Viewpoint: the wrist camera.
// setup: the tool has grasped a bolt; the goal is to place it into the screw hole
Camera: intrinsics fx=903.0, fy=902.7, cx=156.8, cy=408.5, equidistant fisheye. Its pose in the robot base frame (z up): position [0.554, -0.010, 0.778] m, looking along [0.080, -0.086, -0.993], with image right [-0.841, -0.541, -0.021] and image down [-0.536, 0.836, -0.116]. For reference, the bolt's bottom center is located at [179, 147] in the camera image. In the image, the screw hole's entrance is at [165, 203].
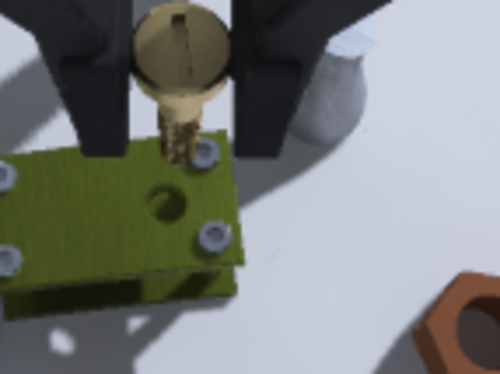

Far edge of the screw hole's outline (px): [165, 187]
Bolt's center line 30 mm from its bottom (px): [181, 73]
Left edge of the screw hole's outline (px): [147, 204]
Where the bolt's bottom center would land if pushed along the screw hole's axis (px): [178, 238]
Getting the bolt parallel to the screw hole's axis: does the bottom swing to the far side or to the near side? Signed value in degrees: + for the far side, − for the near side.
-6
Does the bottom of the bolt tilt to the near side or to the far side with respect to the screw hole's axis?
Far side
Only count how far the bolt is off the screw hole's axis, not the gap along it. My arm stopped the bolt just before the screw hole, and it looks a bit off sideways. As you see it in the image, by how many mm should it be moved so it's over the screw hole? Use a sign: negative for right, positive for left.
+2.5 mm
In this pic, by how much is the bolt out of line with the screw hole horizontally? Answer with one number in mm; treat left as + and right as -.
-2.5 mm
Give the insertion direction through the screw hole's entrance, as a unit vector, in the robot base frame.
[0.00, 0.00, -1.00]
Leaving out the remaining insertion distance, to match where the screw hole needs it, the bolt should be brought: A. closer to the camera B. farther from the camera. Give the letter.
B
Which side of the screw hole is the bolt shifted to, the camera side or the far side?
The camera side, 7.3 mm.
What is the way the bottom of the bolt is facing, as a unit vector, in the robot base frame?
[0.06, -0.09, -0.99]
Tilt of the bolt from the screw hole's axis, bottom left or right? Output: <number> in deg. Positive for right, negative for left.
0
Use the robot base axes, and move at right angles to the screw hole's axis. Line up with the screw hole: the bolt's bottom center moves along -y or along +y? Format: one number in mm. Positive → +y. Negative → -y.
-4.7
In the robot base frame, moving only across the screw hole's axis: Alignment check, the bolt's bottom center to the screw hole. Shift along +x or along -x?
+x
